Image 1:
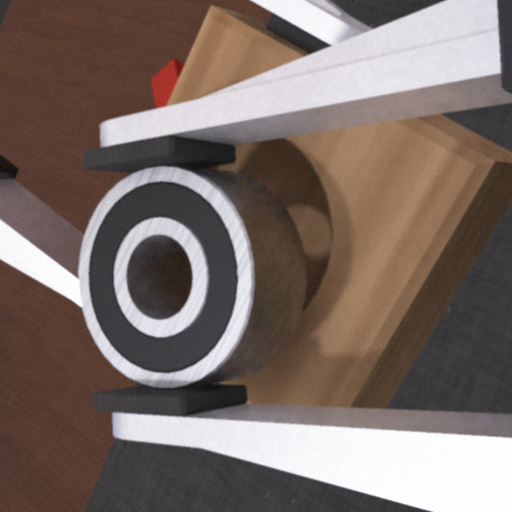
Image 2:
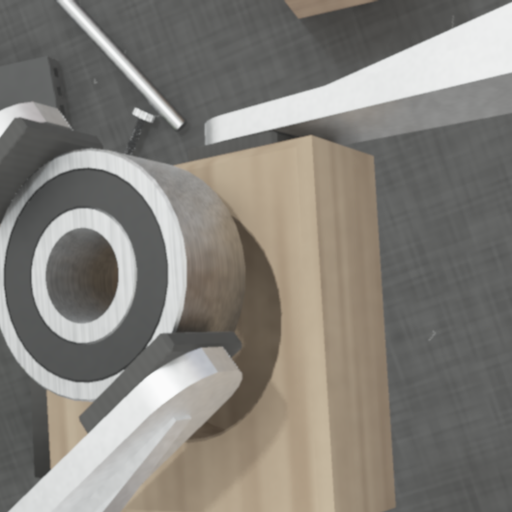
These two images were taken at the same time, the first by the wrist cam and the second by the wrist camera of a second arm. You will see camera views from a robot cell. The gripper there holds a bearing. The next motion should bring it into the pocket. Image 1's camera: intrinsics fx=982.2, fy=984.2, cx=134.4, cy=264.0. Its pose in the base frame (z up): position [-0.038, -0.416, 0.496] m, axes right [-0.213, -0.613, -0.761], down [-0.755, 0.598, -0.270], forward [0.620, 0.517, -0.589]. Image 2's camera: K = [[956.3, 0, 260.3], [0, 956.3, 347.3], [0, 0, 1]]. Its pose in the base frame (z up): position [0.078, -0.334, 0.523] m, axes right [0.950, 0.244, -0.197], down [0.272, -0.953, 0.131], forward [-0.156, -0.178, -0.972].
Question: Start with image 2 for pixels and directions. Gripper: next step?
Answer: Tilt the bearing's rear end 3.7° away from the camera, pivoting on its leading end. Shift the bearing 0.53 cm down in the image and 0.30 cm towards the camera. Then push it straight in.
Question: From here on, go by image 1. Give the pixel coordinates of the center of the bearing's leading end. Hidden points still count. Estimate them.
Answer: (215, 275)
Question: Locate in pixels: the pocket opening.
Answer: (233, 231)
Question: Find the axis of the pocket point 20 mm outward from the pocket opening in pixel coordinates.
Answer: (147, 236)
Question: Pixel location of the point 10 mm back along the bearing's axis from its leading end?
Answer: (170, 276)
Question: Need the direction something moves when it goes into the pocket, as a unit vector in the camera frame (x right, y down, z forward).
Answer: [0.61, -0.05, 0.79]
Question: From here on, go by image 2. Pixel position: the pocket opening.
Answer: (181, 322)
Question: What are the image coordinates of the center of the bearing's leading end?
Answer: (147, 279)
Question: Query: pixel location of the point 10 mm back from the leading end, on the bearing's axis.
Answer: (95, 276)
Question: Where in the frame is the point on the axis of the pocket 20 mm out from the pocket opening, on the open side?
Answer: (67, 320)
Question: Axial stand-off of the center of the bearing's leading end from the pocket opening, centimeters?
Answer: 0.35 cm
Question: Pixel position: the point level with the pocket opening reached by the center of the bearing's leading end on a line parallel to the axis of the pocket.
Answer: (164, 280)
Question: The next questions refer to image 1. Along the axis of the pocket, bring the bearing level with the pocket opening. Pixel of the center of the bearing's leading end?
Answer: (228, 274)
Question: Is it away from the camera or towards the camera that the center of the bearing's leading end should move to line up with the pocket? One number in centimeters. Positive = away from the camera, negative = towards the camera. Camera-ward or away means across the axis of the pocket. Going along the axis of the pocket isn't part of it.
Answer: -0.14
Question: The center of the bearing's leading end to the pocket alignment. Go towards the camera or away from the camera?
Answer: Towards
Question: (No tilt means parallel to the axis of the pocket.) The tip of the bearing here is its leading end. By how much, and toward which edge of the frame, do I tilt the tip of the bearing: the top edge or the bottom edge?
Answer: 2.9° toward the top edge
